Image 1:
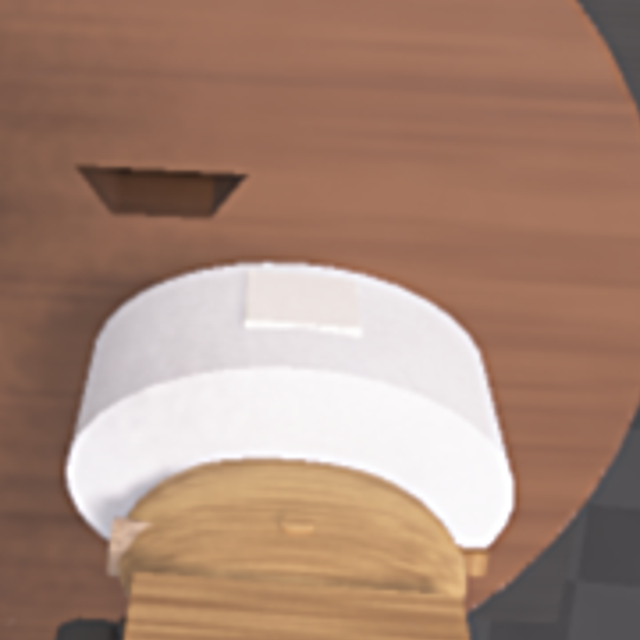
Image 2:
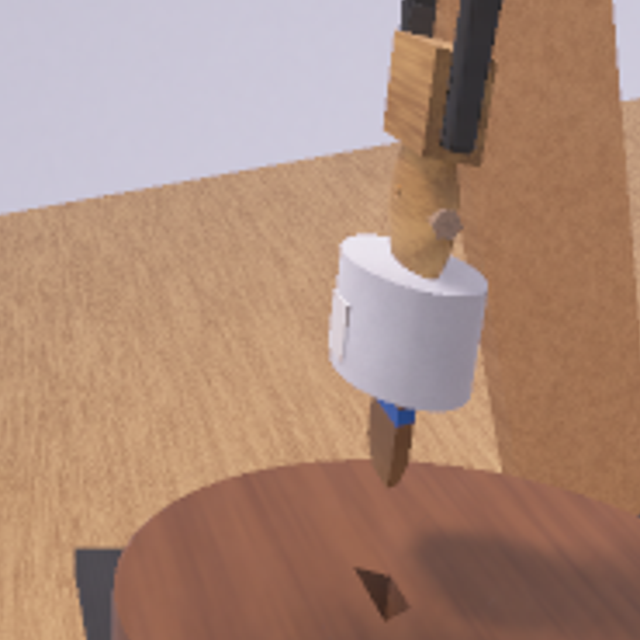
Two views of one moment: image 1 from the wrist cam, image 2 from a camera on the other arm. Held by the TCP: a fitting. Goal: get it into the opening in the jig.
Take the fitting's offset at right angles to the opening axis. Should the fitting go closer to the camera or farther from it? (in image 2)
Closer
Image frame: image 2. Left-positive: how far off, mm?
2.7 mm
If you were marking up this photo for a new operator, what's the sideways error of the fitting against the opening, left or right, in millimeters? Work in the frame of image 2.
Left, 2.7 mm
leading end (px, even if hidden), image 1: [288, 281]
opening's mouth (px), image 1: [161, 193]
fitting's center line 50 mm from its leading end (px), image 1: [291, 531]
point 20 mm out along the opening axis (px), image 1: [148, 260]
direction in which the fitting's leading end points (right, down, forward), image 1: [0.01, -0.51, 0.86]
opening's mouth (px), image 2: [384, 592]
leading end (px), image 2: [386, 476]
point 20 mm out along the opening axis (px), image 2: [397, 500]
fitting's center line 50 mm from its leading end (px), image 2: [419, 227]
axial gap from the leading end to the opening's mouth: 0.0177 m
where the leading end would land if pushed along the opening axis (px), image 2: [375, 553]
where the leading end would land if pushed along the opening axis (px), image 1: [287, 221]
